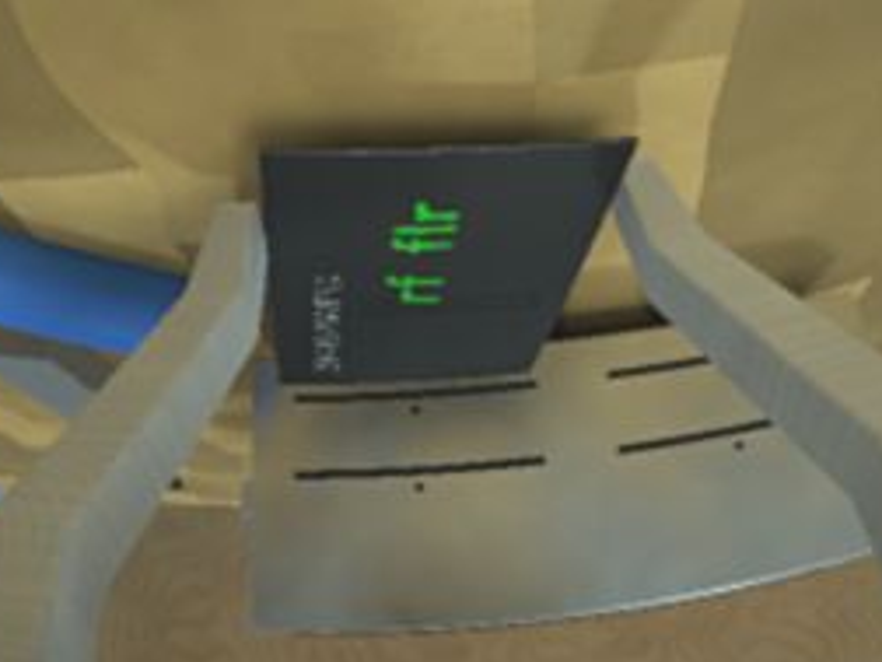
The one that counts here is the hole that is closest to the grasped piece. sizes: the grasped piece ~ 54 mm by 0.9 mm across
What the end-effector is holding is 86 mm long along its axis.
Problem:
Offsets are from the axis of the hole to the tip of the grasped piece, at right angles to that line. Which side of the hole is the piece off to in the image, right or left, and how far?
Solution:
Left, 1.2 mm

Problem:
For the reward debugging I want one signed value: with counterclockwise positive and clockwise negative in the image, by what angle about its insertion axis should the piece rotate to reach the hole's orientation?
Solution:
-2°

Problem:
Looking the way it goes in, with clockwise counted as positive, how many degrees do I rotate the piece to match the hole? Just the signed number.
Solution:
+2

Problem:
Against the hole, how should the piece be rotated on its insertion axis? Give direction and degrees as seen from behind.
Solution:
Clockwise 2°

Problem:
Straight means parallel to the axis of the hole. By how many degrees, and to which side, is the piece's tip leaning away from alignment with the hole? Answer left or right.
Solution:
8 degrees, left

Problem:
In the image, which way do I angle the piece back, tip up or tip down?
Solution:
Tip up
